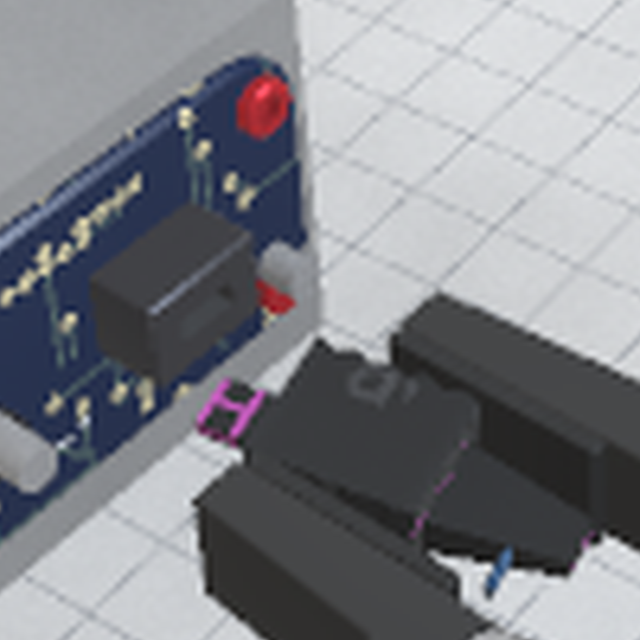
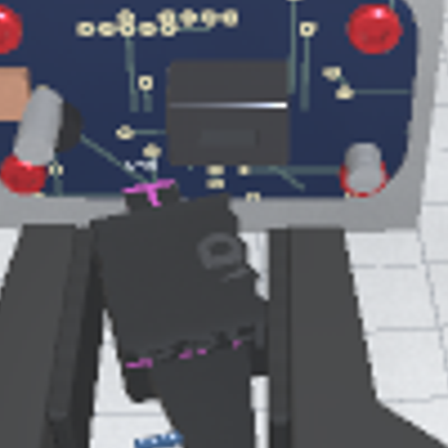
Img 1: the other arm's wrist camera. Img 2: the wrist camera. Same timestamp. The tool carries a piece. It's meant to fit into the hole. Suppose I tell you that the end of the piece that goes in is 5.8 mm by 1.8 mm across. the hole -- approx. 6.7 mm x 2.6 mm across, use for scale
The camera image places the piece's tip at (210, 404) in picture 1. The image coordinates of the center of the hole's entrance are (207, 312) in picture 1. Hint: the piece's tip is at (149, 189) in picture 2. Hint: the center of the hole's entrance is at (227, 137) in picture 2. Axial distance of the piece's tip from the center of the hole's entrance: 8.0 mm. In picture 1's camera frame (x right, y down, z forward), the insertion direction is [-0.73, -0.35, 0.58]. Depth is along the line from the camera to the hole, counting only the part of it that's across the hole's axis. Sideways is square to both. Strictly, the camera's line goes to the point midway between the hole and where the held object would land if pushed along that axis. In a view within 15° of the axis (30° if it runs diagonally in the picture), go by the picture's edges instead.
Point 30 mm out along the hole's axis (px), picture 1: (462, 461)
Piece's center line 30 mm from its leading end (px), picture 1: (525, 527)
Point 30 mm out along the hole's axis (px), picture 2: (219, 350)
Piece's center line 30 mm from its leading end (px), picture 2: (217, 431)
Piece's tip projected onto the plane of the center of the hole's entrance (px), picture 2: (155, 139)
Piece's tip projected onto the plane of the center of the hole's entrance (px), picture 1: (145, 364)
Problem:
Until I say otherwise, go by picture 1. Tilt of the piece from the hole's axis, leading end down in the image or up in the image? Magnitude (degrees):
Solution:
Down, 9 degrees
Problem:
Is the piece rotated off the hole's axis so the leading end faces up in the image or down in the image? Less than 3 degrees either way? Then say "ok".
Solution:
Down
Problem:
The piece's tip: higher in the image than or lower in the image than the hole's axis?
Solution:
Lower
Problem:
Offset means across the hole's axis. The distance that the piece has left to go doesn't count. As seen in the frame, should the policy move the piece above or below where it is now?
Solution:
Above
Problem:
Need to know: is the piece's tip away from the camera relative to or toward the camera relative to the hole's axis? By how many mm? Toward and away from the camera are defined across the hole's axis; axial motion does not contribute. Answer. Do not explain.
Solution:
Toward, 4 mm
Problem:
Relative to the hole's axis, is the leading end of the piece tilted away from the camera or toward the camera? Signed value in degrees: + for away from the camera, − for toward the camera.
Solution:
-14
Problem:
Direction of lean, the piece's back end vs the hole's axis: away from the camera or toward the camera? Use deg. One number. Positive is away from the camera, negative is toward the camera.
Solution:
14
